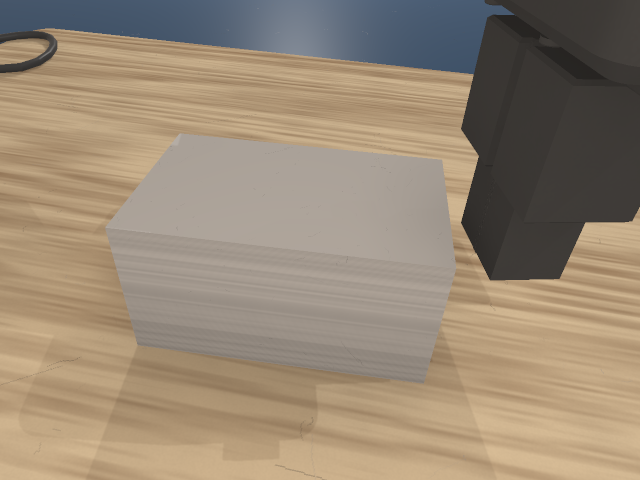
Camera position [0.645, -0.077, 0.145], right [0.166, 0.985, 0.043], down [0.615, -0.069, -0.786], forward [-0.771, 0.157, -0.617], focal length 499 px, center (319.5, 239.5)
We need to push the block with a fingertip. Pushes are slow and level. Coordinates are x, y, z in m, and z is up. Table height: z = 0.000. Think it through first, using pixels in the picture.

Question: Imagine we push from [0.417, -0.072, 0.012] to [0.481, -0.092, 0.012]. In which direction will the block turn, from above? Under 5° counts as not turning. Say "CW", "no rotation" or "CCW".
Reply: Center of mass: [293, 250]
Path: [243, 170] to [203, 251]
Looking along the push, its line passes 0.039 m right of the center of mass.
Pushing on the right turns it counterclockwise.
Answer: CCW
